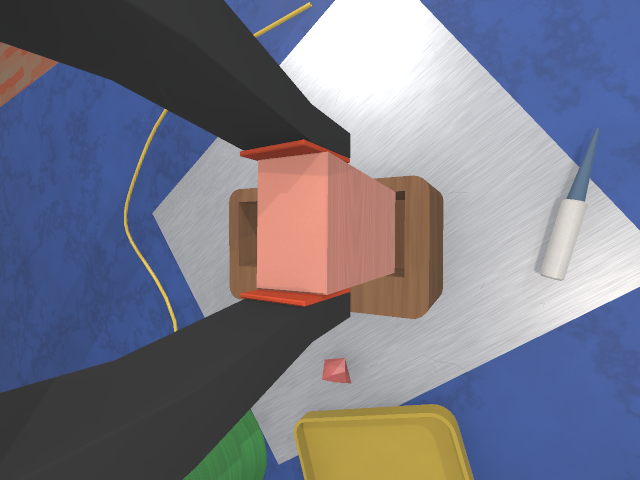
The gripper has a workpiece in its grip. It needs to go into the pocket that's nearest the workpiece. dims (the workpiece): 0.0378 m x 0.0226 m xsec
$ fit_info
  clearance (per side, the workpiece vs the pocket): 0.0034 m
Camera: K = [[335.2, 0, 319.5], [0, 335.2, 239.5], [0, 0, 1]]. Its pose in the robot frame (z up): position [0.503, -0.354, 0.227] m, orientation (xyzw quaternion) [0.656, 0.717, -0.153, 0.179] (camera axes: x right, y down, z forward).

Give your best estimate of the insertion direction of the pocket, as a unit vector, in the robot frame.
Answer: [0.00, 0.00, -1.00]
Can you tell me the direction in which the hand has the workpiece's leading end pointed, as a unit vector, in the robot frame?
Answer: [0.03, -0.02, -1.00]
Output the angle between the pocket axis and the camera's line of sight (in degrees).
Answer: 18 degrees
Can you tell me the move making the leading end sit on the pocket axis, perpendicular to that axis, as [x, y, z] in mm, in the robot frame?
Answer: [1.1, -3.1, 0.0]
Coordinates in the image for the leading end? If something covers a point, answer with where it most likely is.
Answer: [371, 232]
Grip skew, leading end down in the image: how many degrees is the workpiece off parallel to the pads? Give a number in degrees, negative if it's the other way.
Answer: +2
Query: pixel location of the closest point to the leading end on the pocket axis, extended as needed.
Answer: [365, 234]
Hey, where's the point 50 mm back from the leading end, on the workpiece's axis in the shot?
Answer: [329, 227]
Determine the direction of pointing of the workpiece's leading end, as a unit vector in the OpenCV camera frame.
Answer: [0.44, 0.01, 0.90]
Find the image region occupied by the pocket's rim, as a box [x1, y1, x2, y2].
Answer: [351, 190, 404, 277]
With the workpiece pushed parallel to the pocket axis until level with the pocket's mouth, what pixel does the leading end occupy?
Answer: [382, 232]
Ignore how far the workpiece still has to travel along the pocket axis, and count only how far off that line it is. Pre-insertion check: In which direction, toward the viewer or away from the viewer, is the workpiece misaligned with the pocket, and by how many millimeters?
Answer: Toward the viewer, 3 mm
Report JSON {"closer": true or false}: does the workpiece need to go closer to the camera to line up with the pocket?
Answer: {"closer": false}
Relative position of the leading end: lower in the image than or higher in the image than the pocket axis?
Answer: Higher
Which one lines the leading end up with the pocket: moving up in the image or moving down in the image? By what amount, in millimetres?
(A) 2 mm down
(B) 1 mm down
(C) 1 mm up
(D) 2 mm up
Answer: B
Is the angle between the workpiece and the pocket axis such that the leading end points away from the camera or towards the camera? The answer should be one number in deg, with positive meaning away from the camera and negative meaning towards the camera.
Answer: +1
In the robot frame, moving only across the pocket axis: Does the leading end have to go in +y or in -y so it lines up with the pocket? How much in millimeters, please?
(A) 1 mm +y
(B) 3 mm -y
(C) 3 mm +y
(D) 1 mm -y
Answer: B
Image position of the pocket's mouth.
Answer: [377, 234]
